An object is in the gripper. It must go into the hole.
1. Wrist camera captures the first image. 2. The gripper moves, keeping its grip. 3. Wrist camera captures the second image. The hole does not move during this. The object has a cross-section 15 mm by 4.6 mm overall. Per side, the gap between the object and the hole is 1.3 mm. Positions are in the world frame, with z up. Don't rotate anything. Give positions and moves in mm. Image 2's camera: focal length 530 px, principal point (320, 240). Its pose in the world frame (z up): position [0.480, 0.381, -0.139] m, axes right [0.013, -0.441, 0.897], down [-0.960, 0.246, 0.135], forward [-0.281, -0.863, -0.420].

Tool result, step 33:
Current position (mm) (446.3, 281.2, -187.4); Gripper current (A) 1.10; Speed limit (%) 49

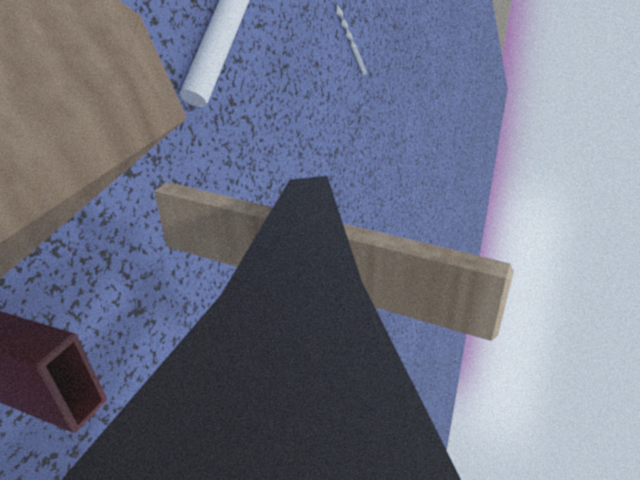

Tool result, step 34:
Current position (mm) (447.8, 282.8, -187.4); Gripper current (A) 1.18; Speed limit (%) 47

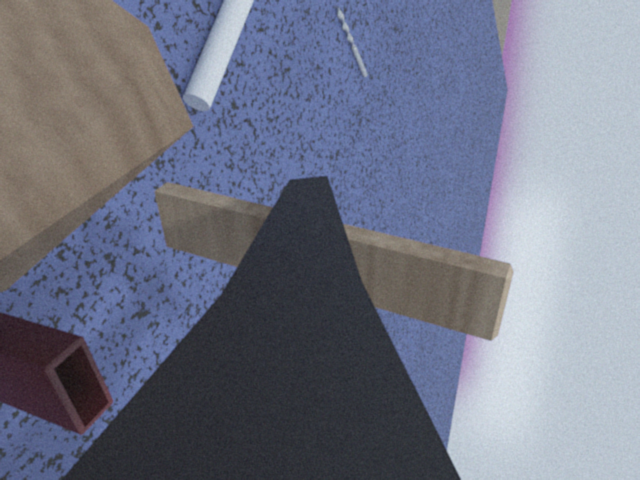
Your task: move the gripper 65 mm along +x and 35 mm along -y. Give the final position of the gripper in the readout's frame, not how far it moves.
(512.8, 247.8, -187.4)

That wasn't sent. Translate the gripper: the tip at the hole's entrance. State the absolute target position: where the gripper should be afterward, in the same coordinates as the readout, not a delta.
(415.7, 308.0, -189.4)
